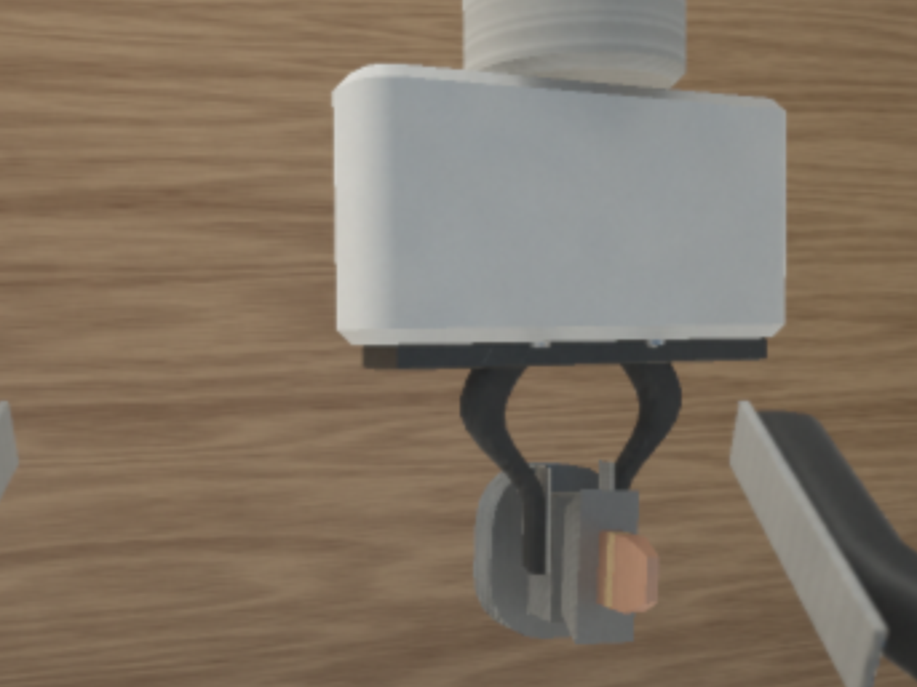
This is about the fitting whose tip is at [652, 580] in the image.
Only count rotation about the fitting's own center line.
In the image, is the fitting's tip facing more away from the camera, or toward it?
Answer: Toward
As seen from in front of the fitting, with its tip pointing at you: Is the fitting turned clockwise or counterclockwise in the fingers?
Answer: Clockwise
